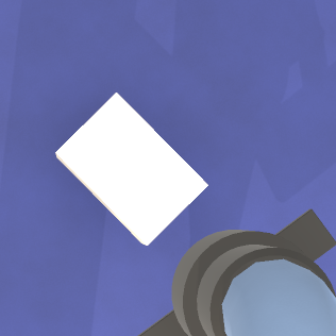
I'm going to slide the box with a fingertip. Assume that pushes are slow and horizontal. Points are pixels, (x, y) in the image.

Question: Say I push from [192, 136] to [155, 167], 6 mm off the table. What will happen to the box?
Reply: It slides, and turns clockwise by about 15° (seen from above).
